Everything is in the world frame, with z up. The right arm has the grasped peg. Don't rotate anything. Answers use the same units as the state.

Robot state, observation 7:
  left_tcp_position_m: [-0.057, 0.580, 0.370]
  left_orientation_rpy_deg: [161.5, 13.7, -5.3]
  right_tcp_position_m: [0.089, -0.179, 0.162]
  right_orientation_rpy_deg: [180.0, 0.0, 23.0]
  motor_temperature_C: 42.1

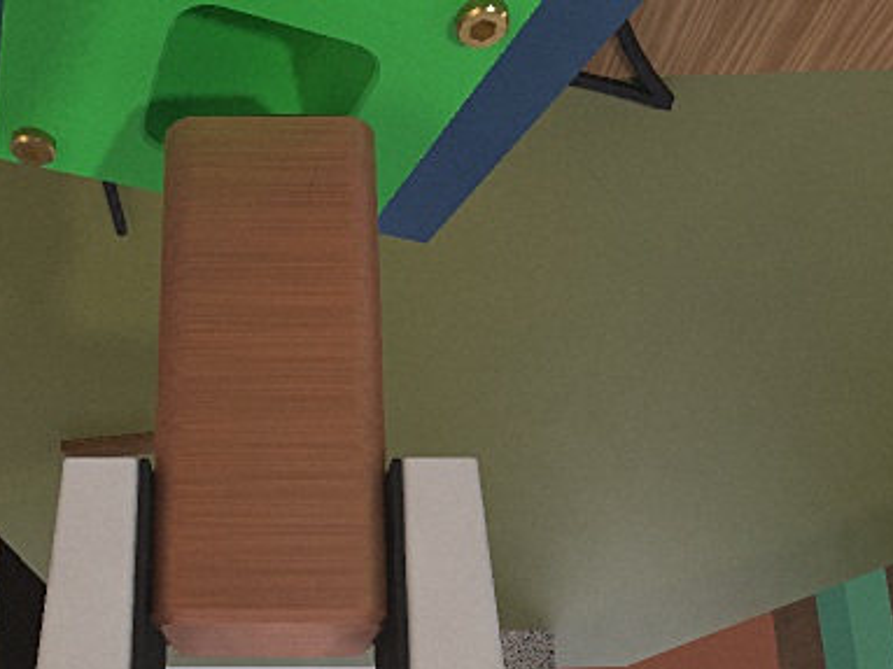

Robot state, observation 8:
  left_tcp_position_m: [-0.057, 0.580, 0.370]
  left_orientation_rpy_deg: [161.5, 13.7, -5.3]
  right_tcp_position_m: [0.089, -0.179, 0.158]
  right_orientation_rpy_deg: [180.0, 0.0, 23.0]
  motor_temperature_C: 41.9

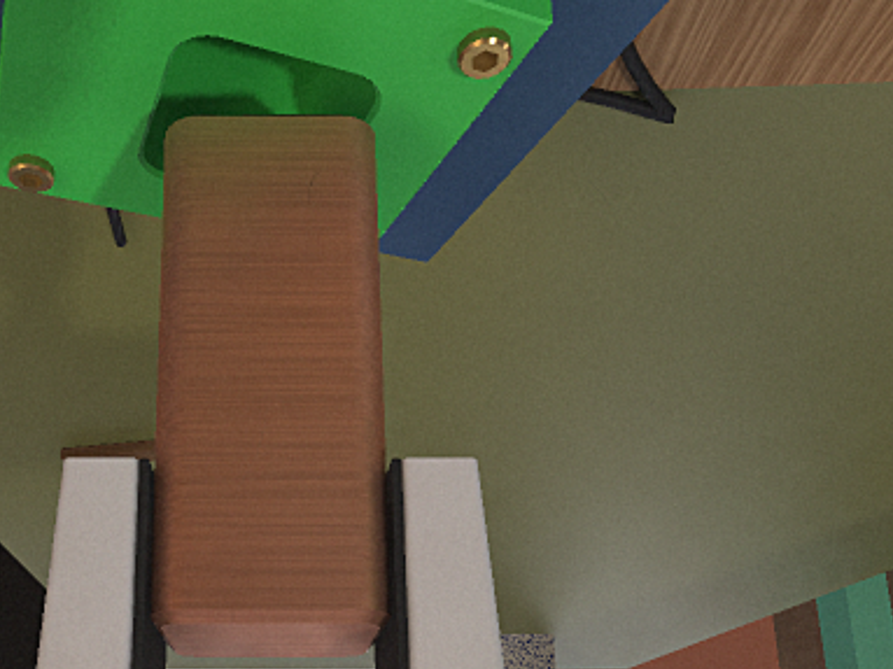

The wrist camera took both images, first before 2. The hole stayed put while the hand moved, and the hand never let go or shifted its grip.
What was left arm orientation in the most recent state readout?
[161.5, 13.7, -5.3]

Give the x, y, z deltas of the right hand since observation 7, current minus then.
[0.000, 0.000, -0.004]

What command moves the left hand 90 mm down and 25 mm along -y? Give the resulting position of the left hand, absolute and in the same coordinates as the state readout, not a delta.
[-0.057, 0.555, 0.280]
